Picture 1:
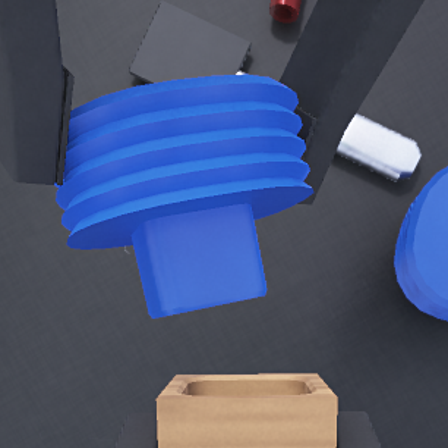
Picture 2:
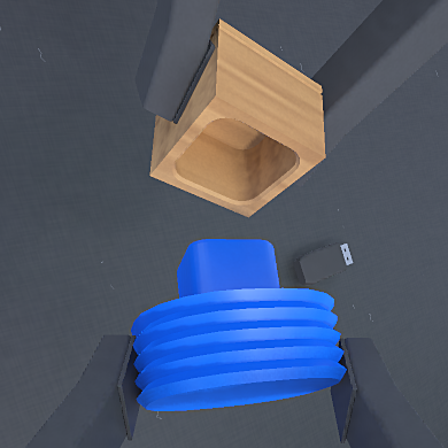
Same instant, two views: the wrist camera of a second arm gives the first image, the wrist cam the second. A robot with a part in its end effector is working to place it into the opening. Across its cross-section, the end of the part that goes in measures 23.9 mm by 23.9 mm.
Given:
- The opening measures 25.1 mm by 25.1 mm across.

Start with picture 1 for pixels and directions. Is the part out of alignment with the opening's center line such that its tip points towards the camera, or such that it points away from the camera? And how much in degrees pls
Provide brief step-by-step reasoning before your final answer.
If it were straight, the part would be seen about 89° from end-on
It's seen about 90° from end-on
Its rear end leans 90 - 89 = 1° away from the camera, so its tip points towards the camera
So: 1° towards
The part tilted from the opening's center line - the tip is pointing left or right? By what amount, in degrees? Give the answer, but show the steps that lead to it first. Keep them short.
Tip at [206, 307]
30 mm back along its center line: [177, 168]
If it were straight, that would be at [203, 165]
The difference has a component of 26.3 px left
At about 4.65 px/mm, that's 26.3 / 4.65 = 5.7 mm
Its rear end leans asin(5.7 / 30) = 11° that way, so its tip points right
So: 11° right
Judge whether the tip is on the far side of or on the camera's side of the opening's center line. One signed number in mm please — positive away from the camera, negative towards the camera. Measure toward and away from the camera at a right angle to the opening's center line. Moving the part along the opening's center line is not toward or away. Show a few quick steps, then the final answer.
Picture 1: tip at [206, 307], opening at [246, 384]
Picture 2: tip at [223, 257], opening at [234, 167]
Let g be the gap along the axis, d the offset away from picture 1's camera, and s the offset to the right in picture 1
s ≈ -8.2 mm
In picture 1 it looks 17.3 mm out along the axis: 0.99 g + 0.15 d = 17.3
In picture 2 it looks -2.6 mm across the axis (right is positive): -0.53 d - 0.85 s = -2.6
Solving: g = 14.7 mm, d = 18.1 mm
So: 18.1
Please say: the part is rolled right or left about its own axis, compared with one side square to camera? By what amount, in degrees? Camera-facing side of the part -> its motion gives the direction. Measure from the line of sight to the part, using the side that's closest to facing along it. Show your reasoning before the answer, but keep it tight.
Across its tip, its midline runs from [157, 317] to [253, 297]
Square to the camera, that would run from [157, 317] to [256, 297]
So it's rolled about 14° right
So: 14° right
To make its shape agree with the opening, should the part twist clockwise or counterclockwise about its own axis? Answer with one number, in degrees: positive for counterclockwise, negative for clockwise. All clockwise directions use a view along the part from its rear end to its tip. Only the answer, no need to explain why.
-18
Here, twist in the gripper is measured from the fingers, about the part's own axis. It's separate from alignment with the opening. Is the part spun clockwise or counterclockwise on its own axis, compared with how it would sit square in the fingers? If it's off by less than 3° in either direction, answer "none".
clockwise
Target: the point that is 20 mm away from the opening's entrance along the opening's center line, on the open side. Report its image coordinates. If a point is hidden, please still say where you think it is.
[245, 282]
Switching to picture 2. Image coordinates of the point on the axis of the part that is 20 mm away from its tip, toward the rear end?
[232, 325]
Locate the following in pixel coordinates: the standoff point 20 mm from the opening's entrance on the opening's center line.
[232, 235]
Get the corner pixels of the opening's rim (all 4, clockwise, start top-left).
[220, 113], [305, 159], [245, 208], [167, 173]
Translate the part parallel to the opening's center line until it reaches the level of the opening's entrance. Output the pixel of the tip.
[224, 212]
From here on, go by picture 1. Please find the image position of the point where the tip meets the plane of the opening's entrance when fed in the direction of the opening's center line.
[208, 373]
